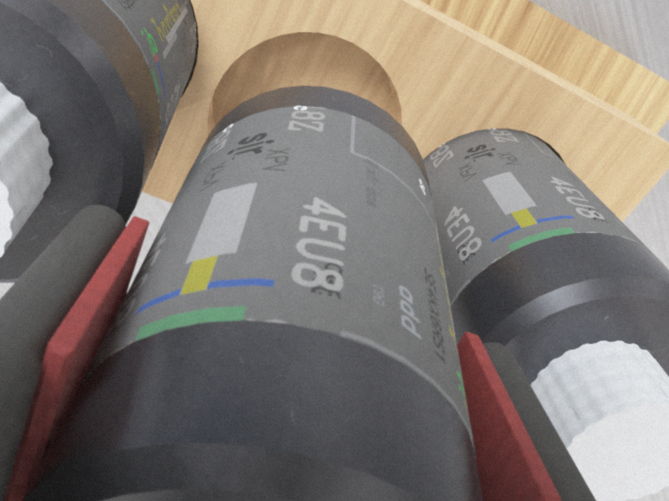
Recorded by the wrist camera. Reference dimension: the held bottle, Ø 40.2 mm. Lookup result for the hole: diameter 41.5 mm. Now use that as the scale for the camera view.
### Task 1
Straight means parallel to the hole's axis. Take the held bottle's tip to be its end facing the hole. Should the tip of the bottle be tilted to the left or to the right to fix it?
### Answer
The tip should be tilted to the left.
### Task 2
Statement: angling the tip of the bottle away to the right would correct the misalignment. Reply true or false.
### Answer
false
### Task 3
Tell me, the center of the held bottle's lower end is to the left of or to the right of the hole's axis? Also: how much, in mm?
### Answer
0.3 mm left
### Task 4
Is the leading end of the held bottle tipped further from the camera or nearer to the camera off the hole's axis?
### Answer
nearer
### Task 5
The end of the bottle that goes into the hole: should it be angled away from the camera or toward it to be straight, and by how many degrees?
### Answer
Away from the camera, 2.4°
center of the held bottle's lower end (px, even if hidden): [311, 190]
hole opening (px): [305, 130]
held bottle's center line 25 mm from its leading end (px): [297, 282]
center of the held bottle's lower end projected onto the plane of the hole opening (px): [304, 132]
